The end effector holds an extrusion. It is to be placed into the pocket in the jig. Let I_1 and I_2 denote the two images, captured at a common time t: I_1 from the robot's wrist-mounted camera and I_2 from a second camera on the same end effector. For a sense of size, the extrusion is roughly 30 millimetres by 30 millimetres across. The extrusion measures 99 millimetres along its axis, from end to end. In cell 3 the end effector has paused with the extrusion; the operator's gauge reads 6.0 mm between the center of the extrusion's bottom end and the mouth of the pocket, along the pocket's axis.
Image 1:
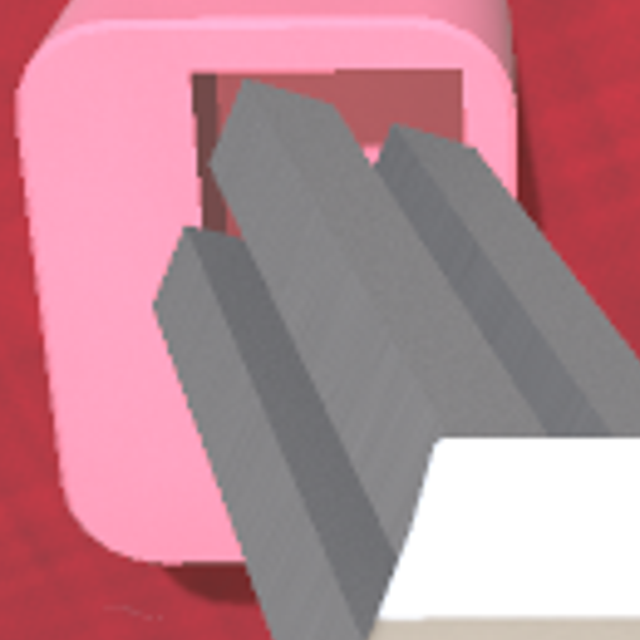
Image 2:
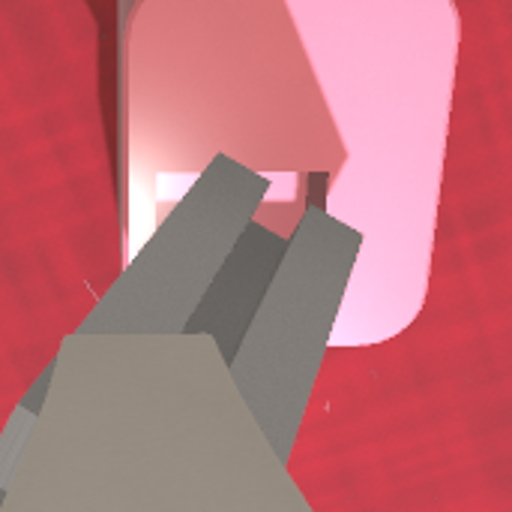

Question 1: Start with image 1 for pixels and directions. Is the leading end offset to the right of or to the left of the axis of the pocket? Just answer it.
Left
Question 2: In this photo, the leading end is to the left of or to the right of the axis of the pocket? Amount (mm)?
Left, 1.5 mm
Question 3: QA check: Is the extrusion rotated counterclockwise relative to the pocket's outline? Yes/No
No
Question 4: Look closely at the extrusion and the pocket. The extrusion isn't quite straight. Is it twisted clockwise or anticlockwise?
clockwise
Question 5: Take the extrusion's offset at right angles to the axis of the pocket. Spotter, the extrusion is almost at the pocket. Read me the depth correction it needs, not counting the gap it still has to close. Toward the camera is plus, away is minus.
+1.5 mm
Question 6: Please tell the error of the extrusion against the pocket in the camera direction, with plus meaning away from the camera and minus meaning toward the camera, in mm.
+1.5 mm
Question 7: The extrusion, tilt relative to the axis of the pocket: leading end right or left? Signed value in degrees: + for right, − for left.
-19
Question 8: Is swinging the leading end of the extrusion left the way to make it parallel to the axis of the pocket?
No
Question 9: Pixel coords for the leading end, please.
[314, 225]
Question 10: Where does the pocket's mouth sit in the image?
[332, 196]
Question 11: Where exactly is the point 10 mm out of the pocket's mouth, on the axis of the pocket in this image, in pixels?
[326, 230]
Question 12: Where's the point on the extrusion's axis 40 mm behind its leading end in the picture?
[414, 406]
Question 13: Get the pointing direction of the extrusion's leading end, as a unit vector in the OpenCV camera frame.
[-0.31, -0.48, 0.82]
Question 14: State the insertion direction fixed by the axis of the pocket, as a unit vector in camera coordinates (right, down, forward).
[0.01, -0.43, 0.90]
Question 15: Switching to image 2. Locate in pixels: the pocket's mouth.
[239, 249]
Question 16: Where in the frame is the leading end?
[252, 258]
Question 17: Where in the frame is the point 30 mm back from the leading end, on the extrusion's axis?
[216, 323]
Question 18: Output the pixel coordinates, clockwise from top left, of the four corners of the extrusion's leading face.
[219, 151], [364, 234], [284, 360], [148, 280]
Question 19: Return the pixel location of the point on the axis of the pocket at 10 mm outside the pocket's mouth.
[245, 273]
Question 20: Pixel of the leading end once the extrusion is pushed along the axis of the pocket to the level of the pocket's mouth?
[248, 244]
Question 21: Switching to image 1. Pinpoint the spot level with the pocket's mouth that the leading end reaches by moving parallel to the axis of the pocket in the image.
[318, 205]
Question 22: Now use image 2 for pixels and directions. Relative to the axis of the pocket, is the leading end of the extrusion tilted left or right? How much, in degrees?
Right, 17°
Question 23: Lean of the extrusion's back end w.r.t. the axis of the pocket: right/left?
Left
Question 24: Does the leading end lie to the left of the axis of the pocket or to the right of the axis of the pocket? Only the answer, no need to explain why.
Right
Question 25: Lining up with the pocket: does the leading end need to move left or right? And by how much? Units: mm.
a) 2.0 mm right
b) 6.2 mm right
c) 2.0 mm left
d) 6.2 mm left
c
